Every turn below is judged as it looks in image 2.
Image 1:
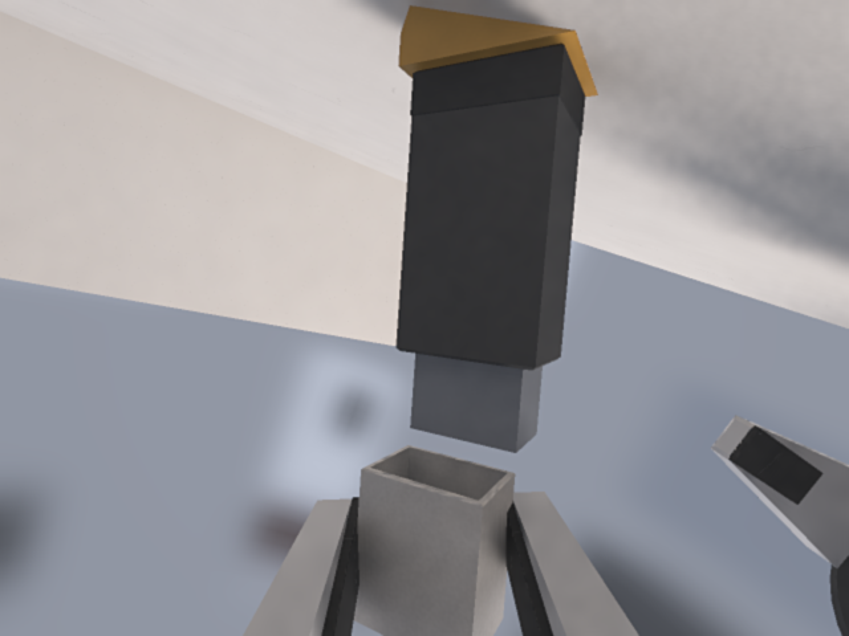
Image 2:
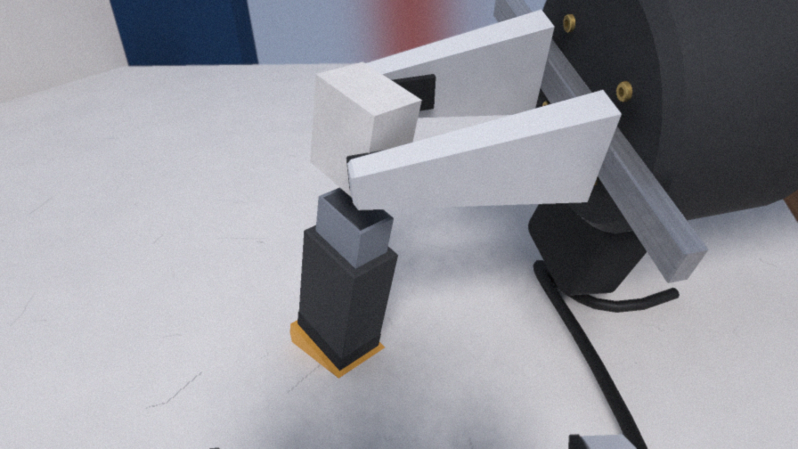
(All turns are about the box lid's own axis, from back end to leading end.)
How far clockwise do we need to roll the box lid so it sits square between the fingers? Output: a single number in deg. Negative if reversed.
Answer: 29
